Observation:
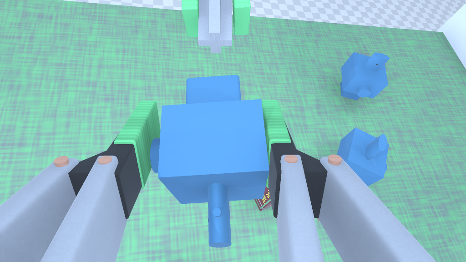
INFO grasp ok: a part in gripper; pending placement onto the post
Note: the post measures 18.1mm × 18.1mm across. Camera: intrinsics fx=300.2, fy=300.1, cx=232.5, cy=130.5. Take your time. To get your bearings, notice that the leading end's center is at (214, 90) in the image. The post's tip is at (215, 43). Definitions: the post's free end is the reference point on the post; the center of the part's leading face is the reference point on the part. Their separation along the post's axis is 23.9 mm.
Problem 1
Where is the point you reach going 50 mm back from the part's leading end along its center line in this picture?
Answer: (218, 180)

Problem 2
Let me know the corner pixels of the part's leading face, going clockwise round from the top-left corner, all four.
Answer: (185, 77), (239, 74), (240, 102), (193, 105)

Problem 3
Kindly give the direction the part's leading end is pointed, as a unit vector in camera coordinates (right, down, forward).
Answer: [-0.06, -0.90, 0.44]

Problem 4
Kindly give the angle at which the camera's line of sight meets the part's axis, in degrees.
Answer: 56°

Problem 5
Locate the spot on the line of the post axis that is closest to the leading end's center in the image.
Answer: (214, 83)

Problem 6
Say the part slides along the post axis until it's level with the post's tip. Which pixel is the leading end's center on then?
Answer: (215, 52)

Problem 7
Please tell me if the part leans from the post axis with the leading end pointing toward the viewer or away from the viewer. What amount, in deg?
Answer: away, 8°

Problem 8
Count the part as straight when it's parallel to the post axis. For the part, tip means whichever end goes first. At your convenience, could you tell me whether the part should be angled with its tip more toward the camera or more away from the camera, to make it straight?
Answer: Toward

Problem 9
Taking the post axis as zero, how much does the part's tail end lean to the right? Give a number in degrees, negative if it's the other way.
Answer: 2

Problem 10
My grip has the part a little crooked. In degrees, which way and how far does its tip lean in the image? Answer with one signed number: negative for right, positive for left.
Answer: 2°

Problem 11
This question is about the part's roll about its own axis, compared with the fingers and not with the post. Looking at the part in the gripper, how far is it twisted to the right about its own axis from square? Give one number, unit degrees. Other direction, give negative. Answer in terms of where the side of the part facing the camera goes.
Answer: -2

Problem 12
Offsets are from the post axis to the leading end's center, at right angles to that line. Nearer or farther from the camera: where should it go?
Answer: nearer

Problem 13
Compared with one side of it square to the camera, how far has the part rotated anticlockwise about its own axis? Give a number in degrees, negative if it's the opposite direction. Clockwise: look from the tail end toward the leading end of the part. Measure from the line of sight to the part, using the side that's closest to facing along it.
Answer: 4
